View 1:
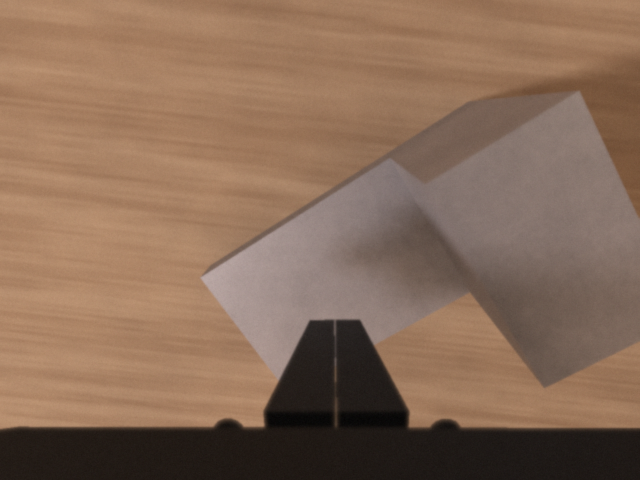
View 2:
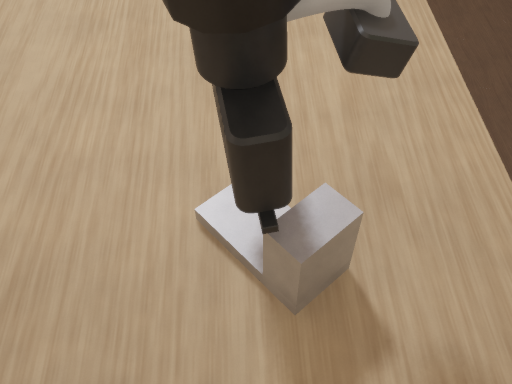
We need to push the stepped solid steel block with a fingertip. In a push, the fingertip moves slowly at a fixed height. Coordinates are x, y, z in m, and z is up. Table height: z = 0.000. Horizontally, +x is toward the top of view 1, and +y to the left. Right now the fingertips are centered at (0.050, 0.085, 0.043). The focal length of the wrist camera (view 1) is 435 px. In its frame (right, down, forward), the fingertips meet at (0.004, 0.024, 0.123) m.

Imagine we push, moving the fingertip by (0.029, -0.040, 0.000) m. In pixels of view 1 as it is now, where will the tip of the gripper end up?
(487, 228)

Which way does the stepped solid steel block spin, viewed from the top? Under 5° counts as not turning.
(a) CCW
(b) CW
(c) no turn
c

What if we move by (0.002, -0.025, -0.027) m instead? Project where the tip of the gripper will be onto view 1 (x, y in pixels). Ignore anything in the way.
(408, 283)
